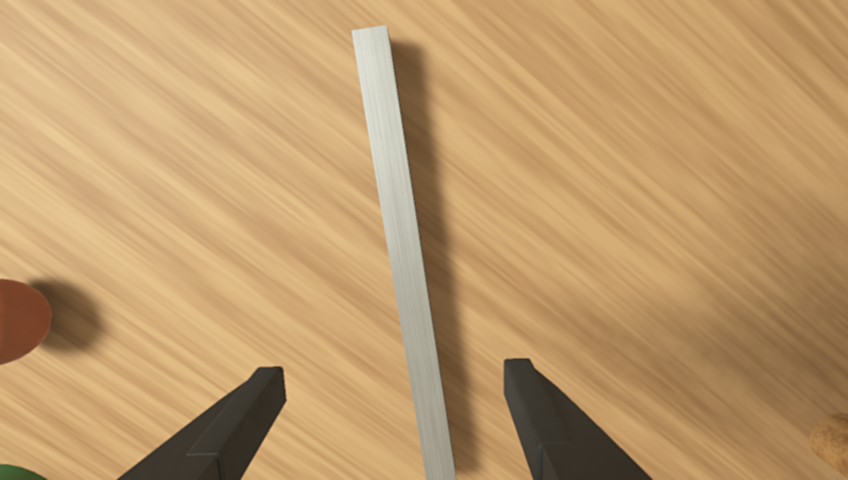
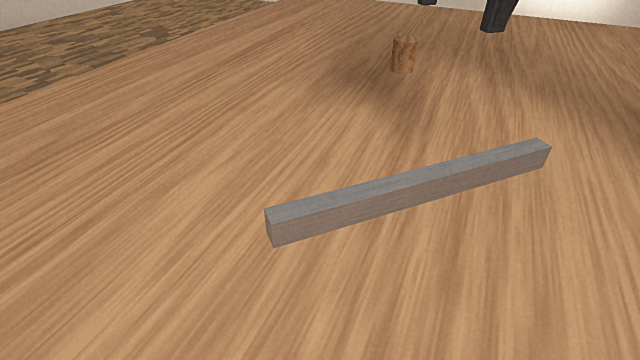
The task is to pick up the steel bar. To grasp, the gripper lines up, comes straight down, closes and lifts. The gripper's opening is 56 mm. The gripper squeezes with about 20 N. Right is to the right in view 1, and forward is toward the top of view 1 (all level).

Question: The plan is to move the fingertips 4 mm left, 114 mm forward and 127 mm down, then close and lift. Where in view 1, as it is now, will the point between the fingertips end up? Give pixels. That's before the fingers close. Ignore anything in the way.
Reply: [401, 45]

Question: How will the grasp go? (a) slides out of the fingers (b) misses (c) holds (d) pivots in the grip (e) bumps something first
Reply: d

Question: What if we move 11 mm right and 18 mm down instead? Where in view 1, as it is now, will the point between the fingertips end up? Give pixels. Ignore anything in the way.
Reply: [433, 349]
